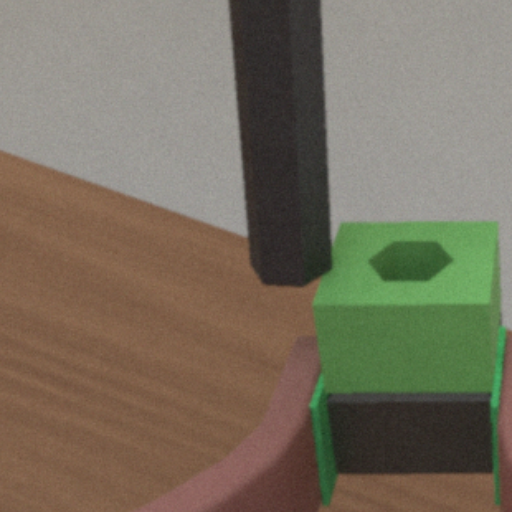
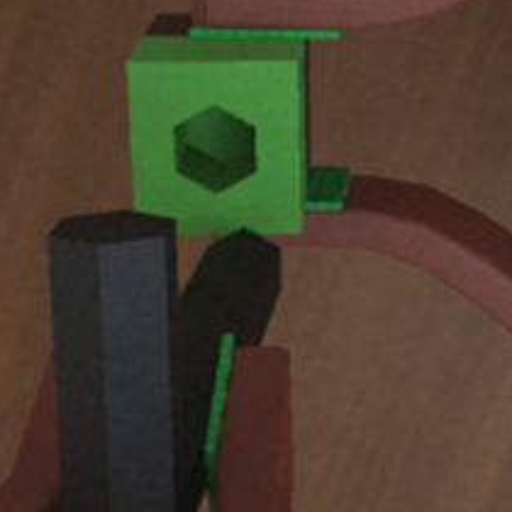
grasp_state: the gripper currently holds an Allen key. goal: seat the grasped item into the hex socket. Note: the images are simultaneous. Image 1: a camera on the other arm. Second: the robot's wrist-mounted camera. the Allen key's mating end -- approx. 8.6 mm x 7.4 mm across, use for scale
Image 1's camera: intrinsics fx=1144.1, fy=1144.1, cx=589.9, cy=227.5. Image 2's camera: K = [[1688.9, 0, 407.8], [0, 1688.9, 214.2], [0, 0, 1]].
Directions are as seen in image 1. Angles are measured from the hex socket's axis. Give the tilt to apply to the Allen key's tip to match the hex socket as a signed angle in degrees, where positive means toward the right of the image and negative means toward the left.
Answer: +4°
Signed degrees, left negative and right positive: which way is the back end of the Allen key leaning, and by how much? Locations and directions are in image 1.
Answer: +4°
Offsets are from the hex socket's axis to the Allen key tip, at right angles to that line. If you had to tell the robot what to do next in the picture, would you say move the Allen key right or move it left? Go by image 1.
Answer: I'd say move it right.
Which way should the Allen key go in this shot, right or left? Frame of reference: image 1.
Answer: It should go right.
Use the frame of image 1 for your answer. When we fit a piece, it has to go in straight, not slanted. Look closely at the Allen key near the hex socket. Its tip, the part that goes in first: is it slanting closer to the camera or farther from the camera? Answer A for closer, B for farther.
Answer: A
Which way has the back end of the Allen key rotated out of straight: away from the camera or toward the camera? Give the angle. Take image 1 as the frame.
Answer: Away from the camera, 2°
